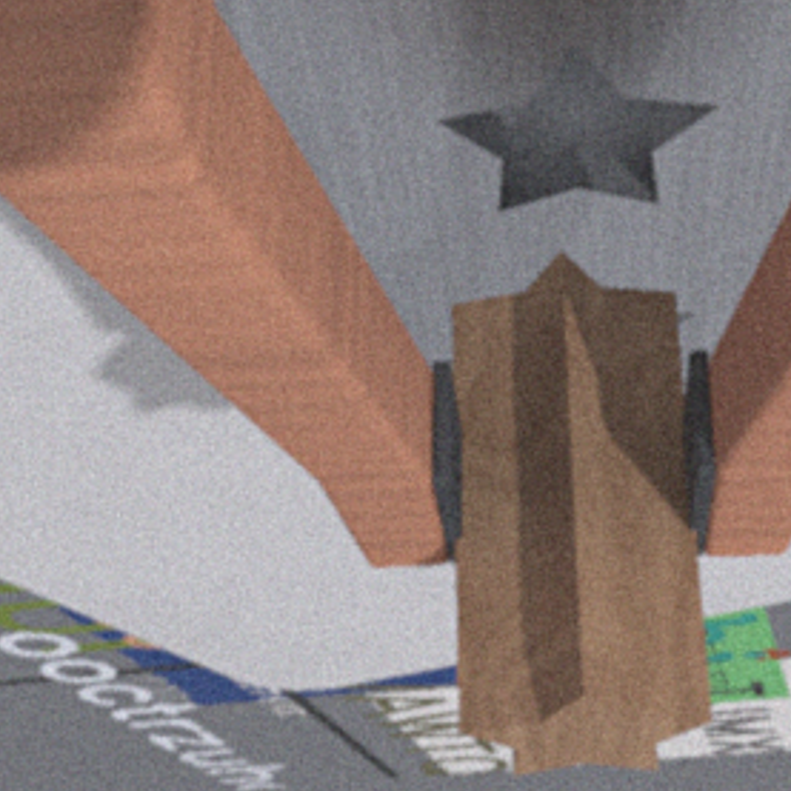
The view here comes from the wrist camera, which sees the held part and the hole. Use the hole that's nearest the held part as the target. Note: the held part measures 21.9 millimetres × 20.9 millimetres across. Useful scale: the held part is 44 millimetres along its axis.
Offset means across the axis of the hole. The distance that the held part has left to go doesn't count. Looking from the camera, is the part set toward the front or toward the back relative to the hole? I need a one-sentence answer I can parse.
It is set toward the back.
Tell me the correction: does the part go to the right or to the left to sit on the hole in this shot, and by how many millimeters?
To the right, 1.9 millimeters
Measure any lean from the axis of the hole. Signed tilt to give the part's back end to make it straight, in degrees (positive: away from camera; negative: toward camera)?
+3°
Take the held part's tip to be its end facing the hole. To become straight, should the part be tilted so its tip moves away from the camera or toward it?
It should be tilted so its tip moves toward the camera.
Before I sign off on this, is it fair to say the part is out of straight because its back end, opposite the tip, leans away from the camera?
No
